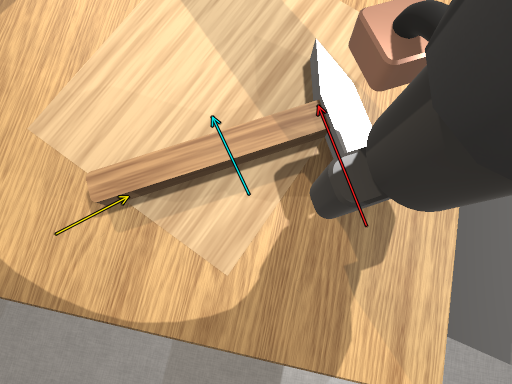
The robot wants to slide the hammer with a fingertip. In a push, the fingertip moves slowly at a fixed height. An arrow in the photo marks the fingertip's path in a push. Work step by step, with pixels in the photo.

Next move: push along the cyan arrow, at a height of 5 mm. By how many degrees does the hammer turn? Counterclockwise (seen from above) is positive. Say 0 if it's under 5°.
Center of mass: (327, 119)
Path: (249, 194) to (212, 117)
Looking along the push, its line passes 88 mm left of the center of mass.
Pushing on the left turns it clockwise.
Answer: -33
